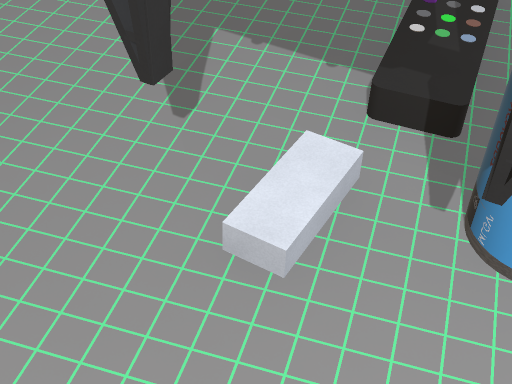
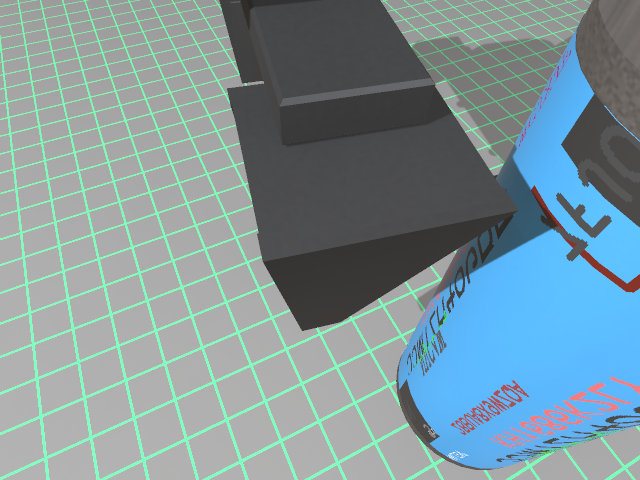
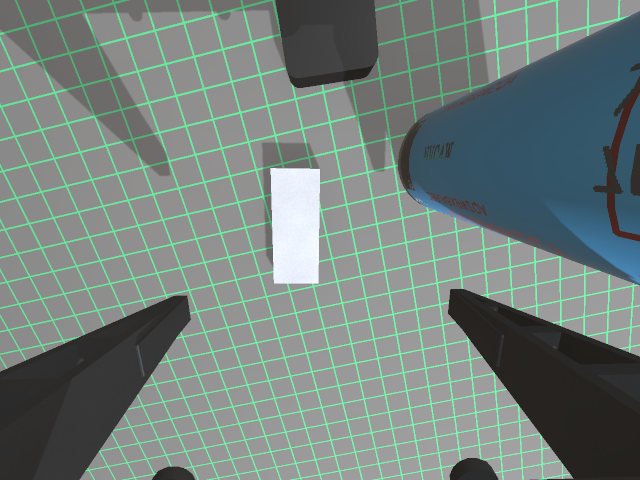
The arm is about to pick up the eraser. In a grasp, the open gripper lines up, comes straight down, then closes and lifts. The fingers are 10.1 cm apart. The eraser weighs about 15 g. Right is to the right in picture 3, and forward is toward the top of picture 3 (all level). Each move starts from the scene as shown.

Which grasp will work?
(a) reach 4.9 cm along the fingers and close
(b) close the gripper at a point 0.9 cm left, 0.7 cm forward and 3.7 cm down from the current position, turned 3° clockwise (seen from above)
(a)

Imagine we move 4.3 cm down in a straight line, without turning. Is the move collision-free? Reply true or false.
true

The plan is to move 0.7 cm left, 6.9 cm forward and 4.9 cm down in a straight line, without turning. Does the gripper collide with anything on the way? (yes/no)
yes

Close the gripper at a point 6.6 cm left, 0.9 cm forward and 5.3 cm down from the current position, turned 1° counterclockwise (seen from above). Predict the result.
A finger hits the eraser on the way in.
